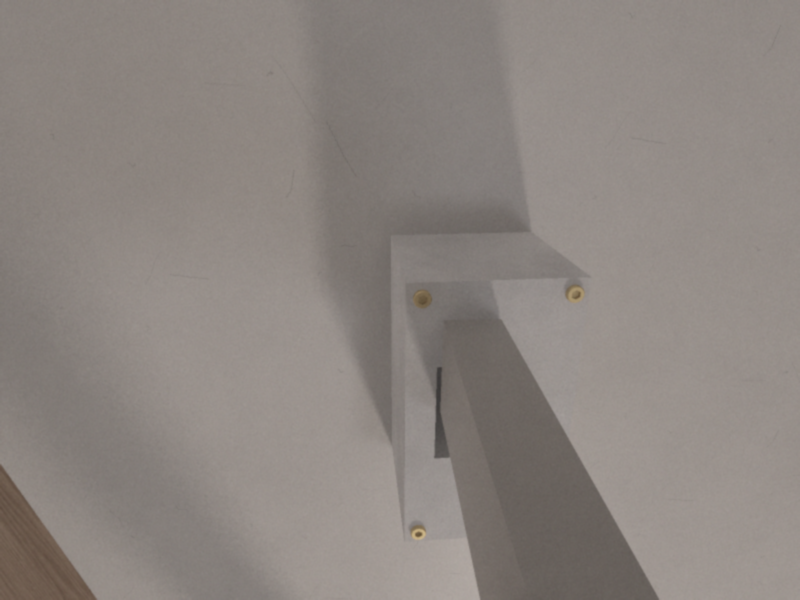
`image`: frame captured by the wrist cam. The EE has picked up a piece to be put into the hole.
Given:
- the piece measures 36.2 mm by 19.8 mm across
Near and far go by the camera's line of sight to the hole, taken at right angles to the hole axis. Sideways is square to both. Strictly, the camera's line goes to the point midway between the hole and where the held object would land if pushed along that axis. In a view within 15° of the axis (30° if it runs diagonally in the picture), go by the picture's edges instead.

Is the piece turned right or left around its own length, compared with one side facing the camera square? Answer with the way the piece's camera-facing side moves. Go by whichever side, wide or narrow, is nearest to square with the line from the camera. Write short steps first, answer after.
Across its tip, its midline runs from [441, 367] to [497, 366]
Square to the camera, that would run from [443, 375] to [496, 357]
So it's rolled about 20° right
Answer: right
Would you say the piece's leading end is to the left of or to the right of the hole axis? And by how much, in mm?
7.5 mm right
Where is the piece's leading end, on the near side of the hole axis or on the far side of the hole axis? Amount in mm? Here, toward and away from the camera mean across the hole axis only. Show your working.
Tip at [469, 366], hole at [466, 413]
Gap along the axis ≈ 0.6 mm
Pushed straight in, it lands at [469, 365]
Its miss has a component of 42.6 px to the near side
Scale that way ≈ 2.37 px/mm
Offset = 42.6 / 2.37 = 18.0 mm
Answer: 18.0 mm to the near side
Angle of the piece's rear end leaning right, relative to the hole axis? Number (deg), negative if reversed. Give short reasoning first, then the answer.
Tip at [469, 366]
50 mm back along its center line: [501, 458]
If it were straight, that would be at [510, 457]
The difference has a component of 8.3 px left
At about 3.79 px/mm, that's 8.3 / 3.79 = 2.2 mm
Its rear end leans asin(2.2 / 50) = 3° that way, so its tip points right
Answer: -3
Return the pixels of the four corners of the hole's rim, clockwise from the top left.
[436, 367], [499, 364], [492, 455], [434, 458]
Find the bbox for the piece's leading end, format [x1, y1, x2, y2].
[440, 319, 501, 411]
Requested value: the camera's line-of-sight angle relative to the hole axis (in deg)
36
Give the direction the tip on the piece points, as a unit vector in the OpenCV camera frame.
[-0.05, -0.37, 0.93]
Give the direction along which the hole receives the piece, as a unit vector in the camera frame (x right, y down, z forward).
[-0.09, -0.36, 0.93]
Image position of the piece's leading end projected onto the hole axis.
[466, 413]
